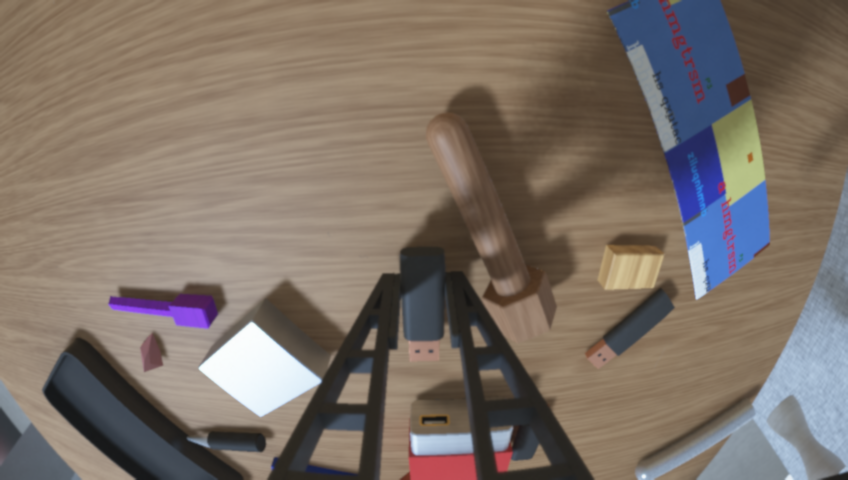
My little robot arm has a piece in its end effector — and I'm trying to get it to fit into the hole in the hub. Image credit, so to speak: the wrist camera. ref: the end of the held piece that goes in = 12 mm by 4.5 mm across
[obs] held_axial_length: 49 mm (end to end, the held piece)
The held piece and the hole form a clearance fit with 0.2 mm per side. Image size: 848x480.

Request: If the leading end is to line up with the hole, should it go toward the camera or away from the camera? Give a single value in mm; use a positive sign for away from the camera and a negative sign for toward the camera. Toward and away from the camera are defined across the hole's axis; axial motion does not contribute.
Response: -1

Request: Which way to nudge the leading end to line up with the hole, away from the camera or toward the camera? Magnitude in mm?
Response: 1 mm toward

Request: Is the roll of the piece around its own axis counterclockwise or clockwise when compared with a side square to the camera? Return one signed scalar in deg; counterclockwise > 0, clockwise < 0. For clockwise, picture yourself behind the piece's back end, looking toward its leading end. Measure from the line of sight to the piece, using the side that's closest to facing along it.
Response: 0
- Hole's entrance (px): (434, 420)
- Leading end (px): (424, 357)
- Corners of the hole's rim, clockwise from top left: (421, 416), (447, 415), (447, 423), (421, 424)
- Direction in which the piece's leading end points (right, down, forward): [0.02, 0.91, 0.42]
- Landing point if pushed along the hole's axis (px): (426, 418)
